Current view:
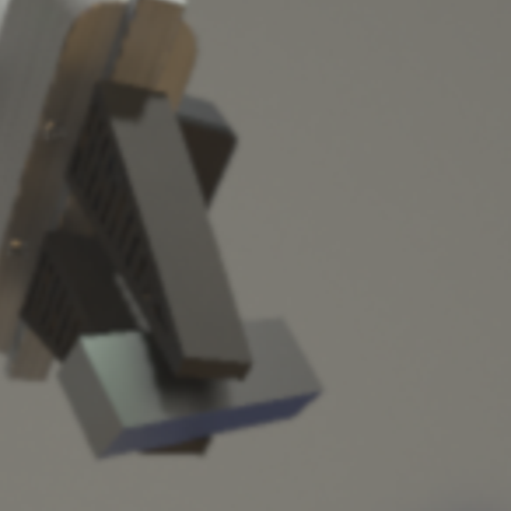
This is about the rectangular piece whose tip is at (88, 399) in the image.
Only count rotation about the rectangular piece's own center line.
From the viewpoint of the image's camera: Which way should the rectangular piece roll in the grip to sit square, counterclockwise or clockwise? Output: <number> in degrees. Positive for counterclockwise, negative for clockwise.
+16.2
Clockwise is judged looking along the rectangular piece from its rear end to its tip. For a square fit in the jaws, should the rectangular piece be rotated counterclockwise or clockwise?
clockwise
